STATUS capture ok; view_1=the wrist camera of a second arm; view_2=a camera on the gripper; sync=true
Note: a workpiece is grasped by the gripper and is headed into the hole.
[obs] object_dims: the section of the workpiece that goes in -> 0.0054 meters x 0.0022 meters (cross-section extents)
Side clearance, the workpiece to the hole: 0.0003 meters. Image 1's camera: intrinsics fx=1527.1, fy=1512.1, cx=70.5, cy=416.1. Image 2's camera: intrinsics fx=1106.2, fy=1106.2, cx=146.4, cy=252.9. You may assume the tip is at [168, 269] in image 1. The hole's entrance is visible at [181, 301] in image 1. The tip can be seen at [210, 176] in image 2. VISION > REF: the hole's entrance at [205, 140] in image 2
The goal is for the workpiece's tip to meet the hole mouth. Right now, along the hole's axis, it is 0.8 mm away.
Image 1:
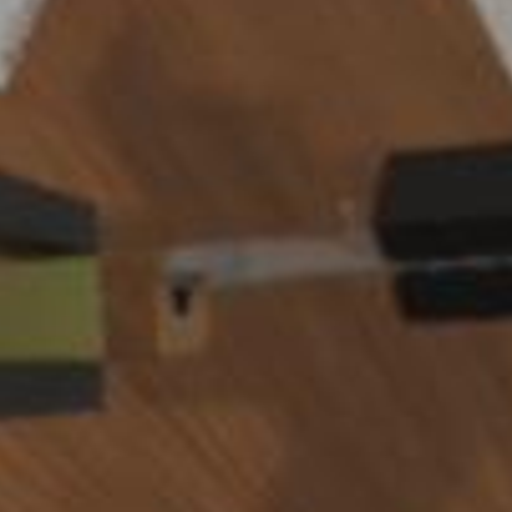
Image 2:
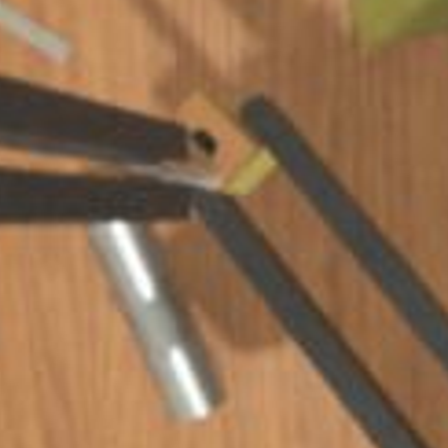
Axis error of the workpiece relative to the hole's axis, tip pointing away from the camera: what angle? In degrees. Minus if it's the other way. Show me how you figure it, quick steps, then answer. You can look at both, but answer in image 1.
Tip at [168, 269]
20 mm back along its center line: [357, 253]
If it were straight, that would be at [358, 257]
The difference has a component of 0.2 px closer to the camera
At about 2.65 px/mm, that's 0.2 / 2.65 = 0.1 mm
Its rear end leans asin(0.1 / 20) = 0° that way
Answer: 0
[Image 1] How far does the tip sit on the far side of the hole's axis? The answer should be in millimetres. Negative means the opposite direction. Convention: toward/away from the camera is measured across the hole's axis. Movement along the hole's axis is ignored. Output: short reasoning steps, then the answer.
Image 1: tip at [168, 269], hole at [181, 301]
Image 2: tip at [210, 176], hole at [205, 140]
Let g be the gap along the axis, d the offset away from image 1's camera, and s the offset downward in image 1
s ≈ -3.5 mm
In image 1 it looks -1.2 mm out along the axis: 0.93 g + 0.36 d = -1.2
In image 2 it looks -2.4 mm out along the axis: 0.28 g + 0.82 d - 0.5 s = -2.4
Solving: g = 0.8 mm, d = -5.3 mm
Answer: -5.3
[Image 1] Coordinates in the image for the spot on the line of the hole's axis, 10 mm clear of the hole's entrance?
[271, 297]
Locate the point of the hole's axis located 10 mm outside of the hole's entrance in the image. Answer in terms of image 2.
[189, 137]
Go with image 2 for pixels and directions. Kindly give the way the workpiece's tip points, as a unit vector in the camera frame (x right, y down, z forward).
[0.33, -0.05, 0.94]
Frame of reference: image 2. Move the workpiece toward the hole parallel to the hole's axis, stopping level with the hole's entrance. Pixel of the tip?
[211, 176]
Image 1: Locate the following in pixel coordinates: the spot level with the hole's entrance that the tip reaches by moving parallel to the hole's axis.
[161, 270]
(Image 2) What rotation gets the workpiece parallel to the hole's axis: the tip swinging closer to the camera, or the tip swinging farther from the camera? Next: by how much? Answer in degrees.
1 deg farther
